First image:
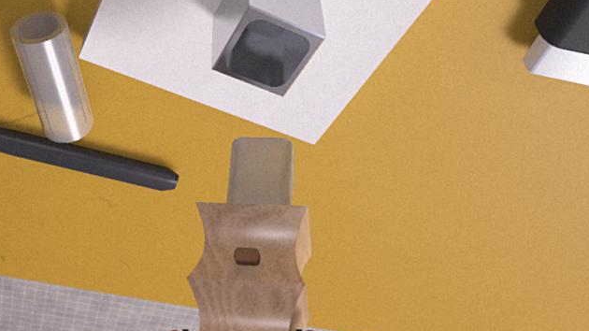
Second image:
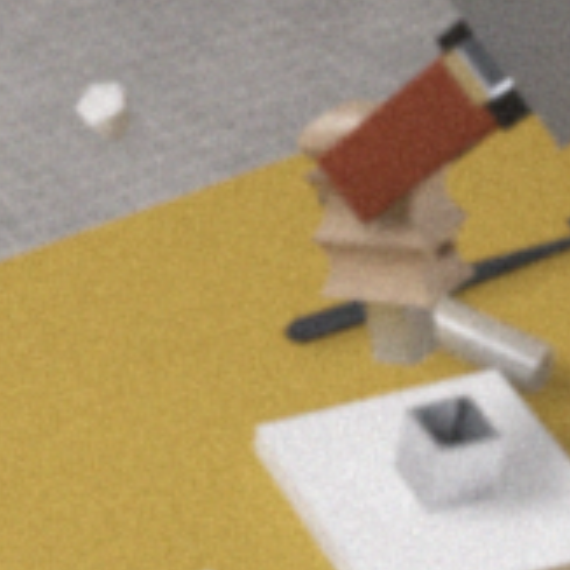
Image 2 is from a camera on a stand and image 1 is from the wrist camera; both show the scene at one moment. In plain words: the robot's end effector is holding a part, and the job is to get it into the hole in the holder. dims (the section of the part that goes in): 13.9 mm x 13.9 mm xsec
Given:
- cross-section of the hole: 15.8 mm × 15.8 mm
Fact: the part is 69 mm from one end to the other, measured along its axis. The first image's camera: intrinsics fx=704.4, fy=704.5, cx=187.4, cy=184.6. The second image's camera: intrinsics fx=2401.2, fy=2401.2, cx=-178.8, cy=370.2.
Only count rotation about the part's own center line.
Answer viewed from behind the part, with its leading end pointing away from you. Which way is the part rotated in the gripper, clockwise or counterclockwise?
counterclockwise

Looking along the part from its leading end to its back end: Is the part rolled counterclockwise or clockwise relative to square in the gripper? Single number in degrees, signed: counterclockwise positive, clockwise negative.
-10

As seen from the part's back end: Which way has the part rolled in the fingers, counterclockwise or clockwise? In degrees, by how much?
counterclockwise, 10 degrees

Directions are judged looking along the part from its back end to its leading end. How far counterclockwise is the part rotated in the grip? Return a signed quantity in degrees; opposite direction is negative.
+10
